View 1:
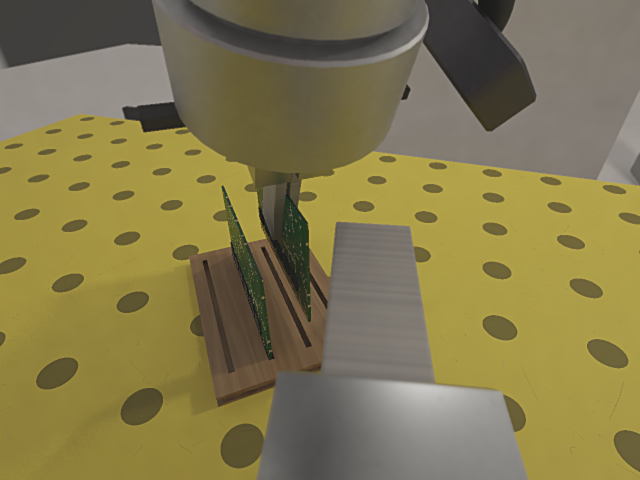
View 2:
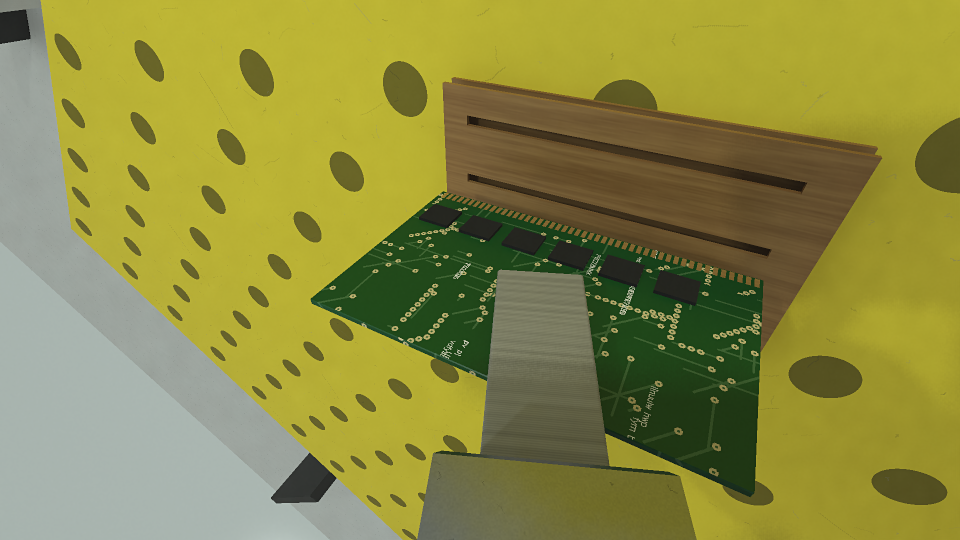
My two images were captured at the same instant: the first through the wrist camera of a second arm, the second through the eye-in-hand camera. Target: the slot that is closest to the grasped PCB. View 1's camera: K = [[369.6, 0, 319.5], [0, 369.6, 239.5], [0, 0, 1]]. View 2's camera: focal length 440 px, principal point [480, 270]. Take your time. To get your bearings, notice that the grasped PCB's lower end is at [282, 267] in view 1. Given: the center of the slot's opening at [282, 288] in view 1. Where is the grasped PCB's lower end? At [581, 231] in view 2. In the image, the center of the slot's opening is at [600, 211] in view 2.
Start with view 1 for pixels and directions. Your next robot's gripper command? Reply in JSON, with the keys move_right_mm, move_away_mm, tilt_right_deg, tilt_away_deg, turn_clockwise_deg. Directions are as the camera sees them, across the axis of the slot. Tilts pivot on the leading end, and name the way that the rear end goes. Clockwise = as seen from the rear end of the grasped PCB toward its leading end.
{"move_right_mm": -1.1, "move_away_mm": -1.6, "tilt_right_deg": 0, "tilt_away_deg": -1, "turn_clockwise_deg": 0}
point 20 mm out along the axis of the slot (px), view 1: [280, 265]
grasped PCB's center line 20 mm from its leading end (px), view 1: [280, 241]
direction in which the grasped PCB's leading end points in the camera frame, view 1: [0.00, 0.82, 0.58]
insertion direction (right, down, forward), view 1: [0.00, 0.81, 0.58]
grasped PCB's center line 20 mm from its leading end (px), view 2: [558, 268]
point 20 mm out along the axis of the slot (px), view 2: [581, 242]
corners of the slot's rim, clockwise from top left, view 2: [469, 173], [768, 248], [763, 258], [469, 182]
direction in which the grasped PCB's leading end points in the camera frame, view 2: [0.47, -0.55, 0.69]
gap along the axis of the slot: 17 mm
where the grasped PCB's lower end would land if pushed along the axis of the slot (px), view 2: [597, 206]
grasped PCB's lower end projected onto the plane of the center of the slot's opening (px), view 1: [283, 287]
